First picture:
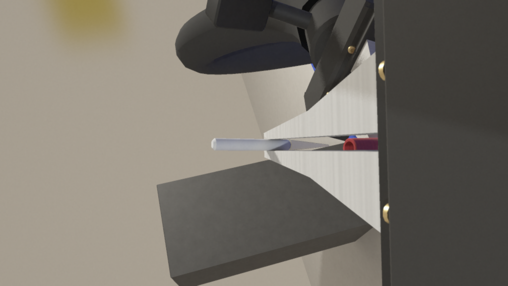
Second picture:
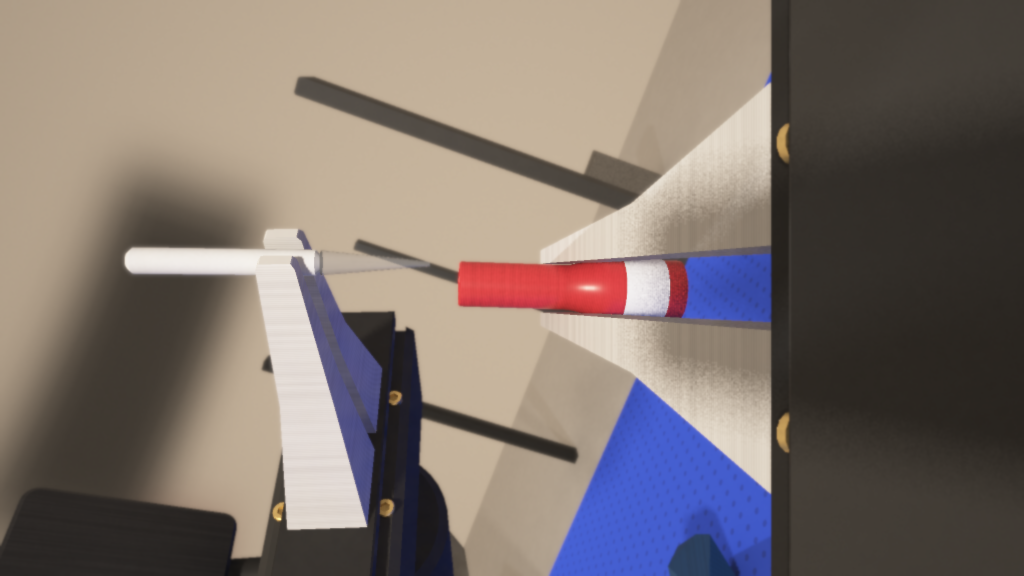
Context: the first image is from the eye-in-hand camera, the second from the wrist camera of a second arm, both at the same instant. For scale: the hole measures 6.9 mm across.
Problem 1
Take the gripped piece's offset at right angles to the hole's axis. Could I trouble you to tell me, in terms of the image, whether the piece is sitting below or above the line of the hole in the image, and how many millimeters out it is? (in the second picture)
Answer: Above, 3.9 mm
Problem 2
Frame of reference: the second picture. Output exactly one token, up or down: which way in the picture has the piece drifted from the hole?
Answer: up
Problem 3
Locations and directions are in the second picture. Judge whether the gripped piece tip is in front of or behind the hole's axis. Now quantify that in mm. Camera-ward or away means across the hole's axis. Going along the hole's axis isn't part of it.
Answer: in front, 6.6 mm
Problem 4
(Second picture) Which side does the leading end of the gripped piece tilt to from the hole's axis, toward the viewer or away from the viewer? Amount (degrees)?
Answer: away, 1 deg
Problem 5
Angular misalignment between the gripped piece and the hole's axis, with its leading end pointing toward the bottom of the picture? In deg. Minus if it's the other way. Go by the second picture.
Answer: -1
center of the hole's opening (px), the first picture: [349, 148]
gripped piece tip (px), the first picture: [328, 145]
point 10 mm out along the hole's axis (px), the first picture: [331, 149]
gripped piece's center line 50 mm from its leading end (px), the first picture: [230, 144]
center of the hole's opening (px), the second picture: [458, 283]
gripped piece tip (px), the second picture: [429, 264]
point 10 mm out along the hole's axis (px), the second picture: [411, 282]
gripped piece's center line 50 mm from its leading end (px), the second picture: [171, 260]
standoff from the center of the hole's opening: 6.2 mm
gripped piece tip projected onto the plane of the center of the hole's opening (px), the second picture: [460, 265]
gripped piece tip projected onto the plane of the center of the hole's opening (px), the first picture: [339, 145]
